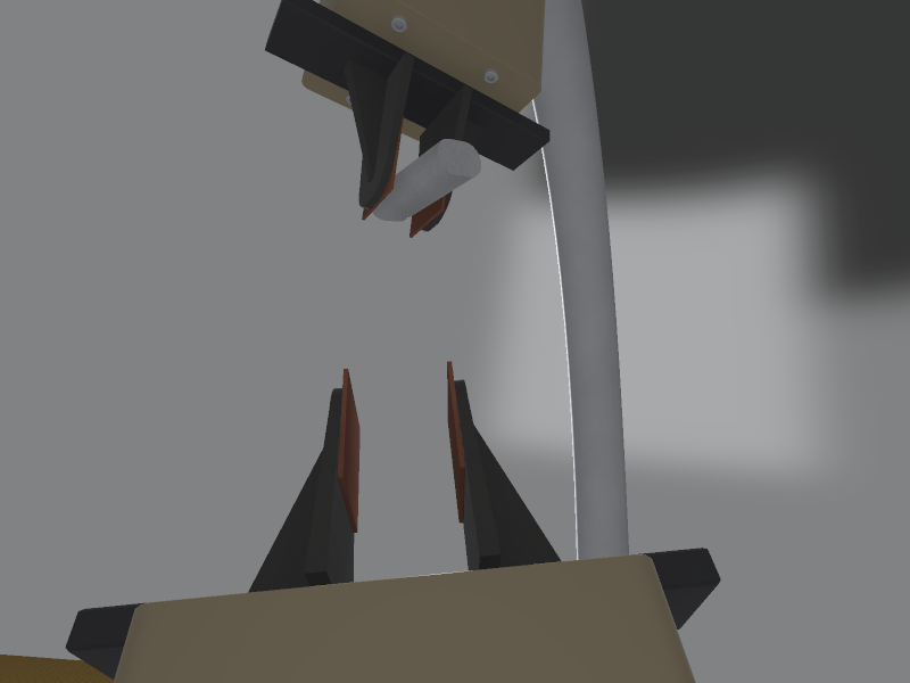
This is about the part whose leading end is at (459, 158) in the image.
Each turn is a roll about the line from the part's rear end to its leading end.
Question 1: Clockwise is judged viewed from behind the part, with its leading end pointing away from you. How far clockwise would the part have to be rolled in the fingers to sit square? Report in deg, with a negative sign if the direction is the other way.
-20

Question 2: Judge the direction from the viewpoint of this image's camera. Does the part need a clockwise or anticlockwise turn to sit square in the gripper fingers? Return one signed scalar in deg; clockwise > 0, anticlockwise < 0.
+20

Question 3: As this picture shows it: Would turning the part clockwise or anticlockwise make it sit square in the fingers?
clockwise
